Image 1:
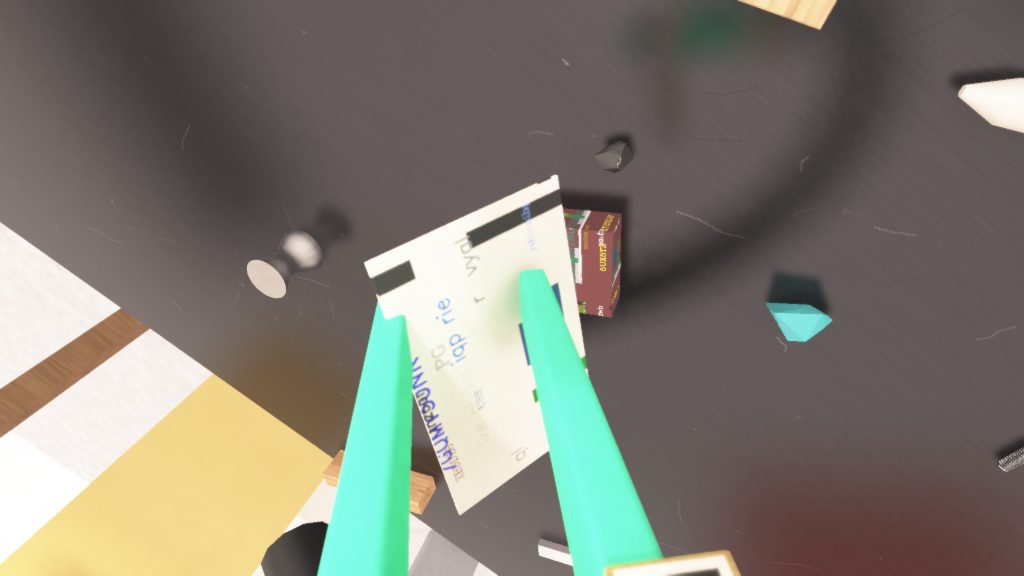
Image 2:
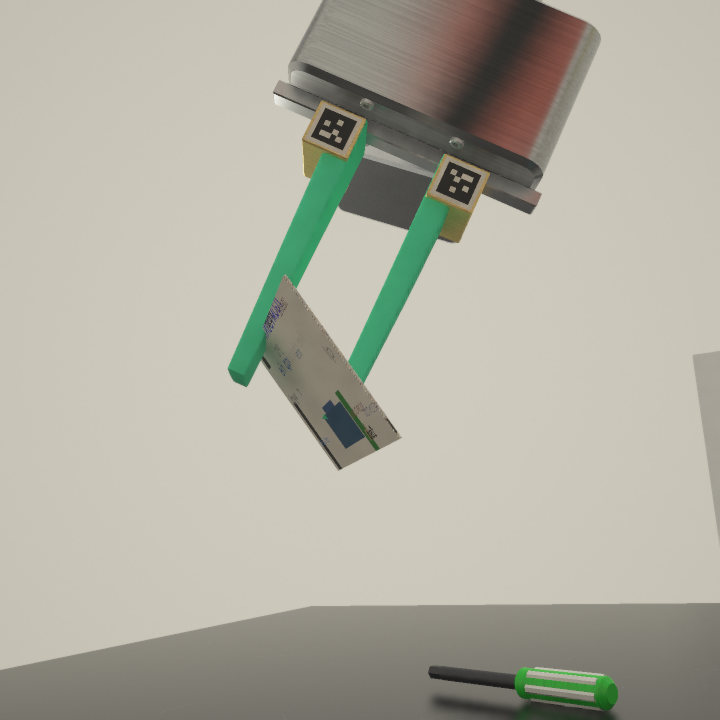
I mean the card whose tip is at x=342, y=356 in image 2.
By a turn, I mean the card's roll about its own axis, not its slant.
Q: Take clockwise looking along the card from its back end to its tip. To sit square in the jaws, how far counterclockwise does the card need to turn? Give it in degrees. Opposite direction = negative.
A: -29
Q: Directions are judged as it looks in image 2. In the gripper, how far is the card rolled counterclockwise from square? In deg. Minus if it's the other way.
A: -29
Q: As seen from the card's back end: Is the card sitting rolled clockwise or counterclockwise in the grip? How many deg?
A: Counterclockwise, 29°
